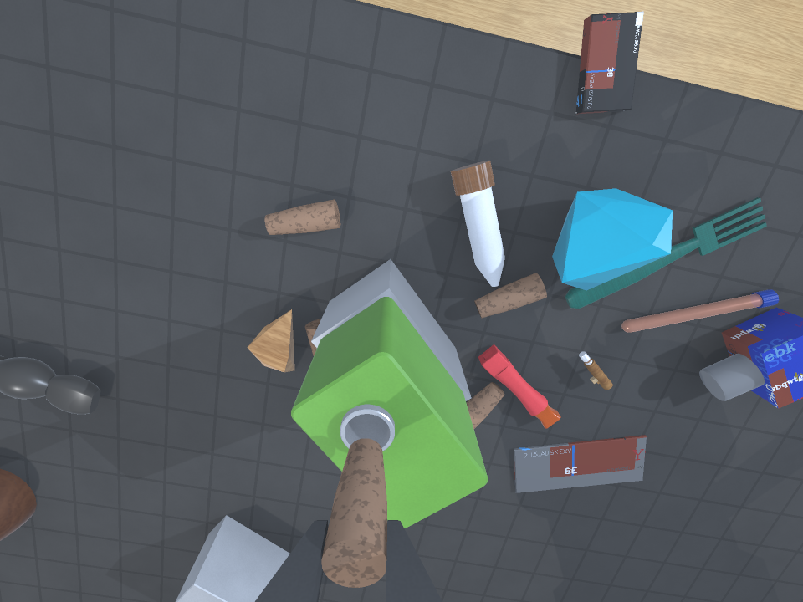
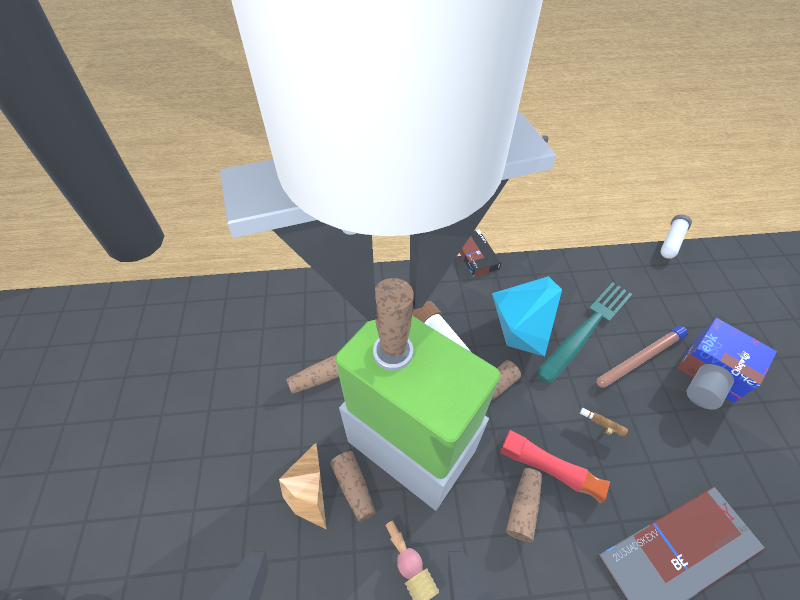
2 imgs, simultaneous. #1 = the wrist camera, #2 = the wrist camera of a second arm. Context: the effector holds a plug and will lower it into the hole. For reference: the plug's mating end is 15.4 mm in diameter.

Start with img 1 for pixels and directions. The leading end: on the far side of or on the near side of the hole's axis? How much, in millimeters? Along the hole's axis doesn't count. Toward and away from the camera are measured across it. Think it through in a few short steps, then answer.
Img 1: leading end at [365, 452], hole at [367, 433]
Img 2: leading end at [394, 345], hole at [393, 349]
Let g be the gap along the axis, d the offset away from img 1's camera, and s the offset to the right in img 1
s ≈ 0.1 mm
In img 1 it looks 6.2 mm out along the axis: 0.61 g + 0.79 d = 6.2
In img 2 it looks 1.6 mm out along the axis: 0.5 g - 0.85 d + 0.15 s = 1.6
Solving: g = 7.1 mm, d = 2.3 mm
Final answer: 2.3 mm to the far side
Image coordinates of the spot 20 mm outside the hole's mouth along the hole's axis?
[363, 474]
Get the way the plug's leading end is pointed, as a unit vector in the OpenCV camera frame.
[0.00, -0.33, 0.94]
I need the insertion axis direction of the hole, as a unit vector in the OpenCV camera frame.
[0.00, -0.33, 0.94]
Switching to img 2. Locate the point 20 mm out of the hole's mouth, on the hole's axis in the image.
[392, 326]
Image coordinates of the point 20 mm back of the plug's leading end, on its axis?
[393, 322]
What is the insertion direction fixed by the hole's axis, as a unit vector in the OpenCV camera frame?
[0.00, 0.59, 0.81]
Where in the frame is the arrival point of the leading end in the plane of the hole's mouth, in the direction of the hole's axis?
[394, 353]
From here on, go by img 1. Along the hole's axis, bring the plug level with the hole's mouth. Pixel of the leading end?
[367, 438]
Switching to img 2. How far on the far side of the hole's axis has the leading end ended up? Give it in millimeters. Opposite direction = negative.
-2.2
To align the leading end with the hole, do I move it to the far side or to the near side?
Far side
